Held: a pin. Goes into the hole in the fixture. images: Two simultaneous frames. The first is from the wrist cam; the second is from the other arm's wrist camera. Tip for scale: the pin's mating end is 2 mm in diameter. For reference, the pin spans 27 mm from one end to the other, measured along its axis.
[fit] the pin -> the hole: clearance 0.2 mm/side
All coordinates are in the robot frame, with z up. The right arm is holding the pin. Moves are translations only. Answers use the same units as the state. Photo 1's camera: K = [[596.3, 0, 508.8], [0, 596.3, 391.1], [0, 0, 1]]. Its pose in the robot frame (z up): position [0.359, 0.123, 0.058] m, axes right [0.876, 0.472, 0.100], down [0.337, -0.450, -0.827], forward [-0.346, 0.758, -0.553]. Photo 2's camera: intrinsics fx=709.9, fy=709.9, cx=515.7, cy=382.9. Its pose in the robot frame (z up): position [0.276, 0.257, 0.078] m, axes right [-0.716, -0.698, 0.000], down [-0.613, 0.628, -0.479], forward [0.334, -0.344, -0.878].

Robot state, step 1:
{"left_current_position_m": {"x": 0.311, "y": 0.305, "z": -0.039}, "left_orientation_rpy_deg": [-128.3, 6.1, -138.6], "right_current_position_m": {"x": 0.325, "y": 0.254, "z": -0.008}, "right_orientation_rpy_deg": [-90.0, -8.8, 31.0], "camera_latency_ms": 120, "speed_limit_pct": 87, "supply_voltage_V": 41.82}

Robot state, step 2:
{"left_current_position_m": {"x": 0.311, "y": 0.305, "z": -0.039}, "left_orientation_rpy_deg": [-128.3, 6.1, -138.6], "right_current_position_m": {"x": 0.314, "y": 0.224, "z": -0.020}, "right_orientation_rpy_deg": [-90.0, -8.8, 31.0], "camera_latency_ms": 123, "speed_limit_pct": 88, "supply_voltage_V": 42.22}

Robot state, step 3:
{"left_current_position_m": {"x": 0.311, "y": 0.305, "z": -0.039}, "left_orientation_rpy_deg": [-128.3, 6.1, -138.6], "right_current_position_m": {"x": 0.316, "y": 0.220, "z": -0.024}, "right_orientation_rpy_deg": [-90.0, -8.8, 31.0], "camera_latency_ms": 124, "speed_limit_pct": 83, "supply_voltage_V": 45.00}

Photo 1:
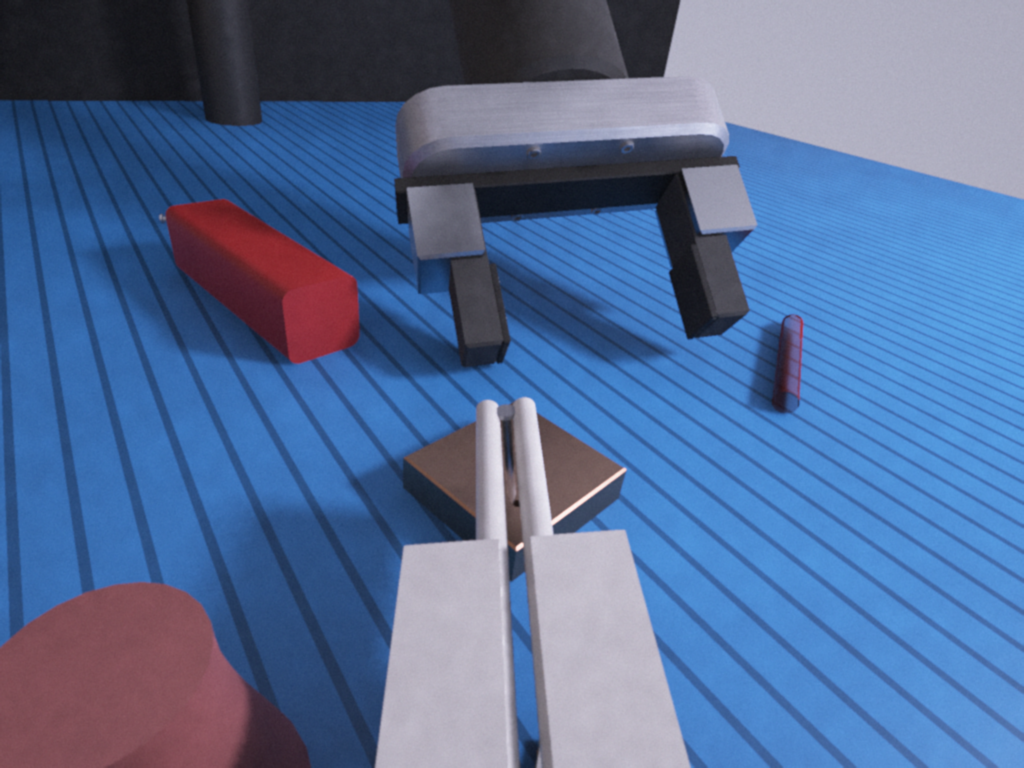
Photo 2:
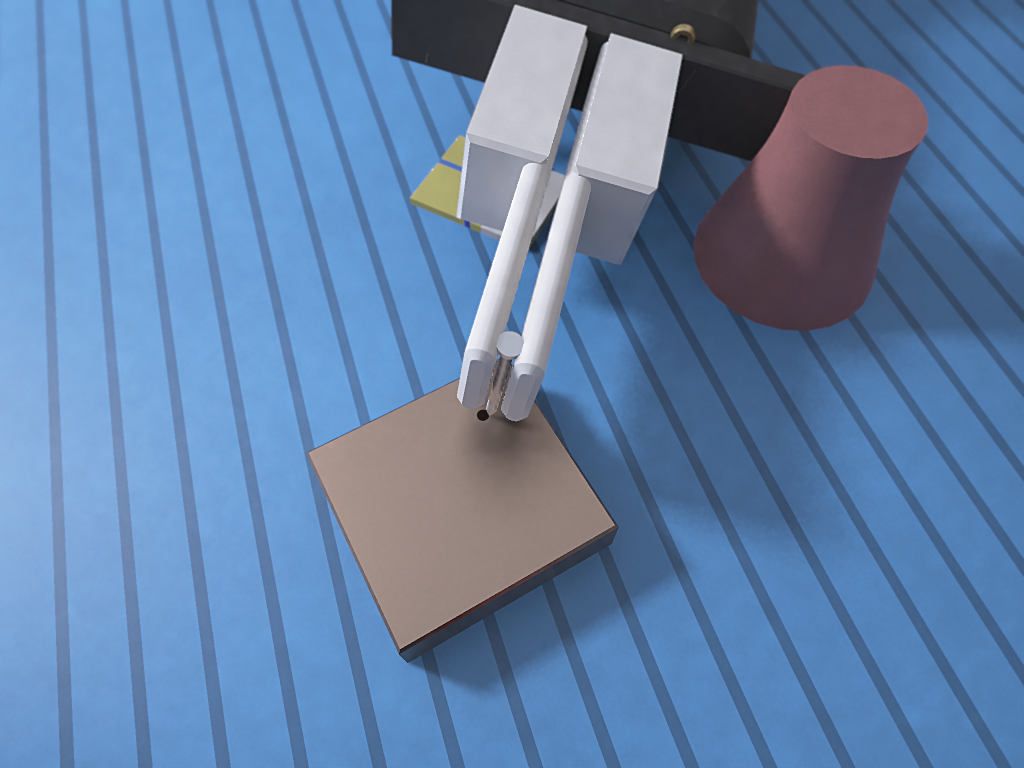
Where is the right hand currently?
{"x": 0.316, "y": 0.220, "z": -0.024}

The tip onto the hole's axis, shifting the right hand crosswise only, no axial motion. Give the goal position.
{"x": 0.317, "y": 0.221, "z": -0.024}

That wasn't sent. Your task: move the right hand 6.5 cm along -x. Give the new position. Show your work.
Now at {"x": 0.316, "y": 0.220, "z": -0.024}
Move by {"x": -0.065, "y": 0.000, "z": 0.000}
x: 0.316 - 0.065 = 0.251
y: 0.220 + 0.000 = 0.220
z: -0.024 + 0.000 = -0.024
Final answer: {"x": 0.251, "y": 0.220, "z": -0.024}
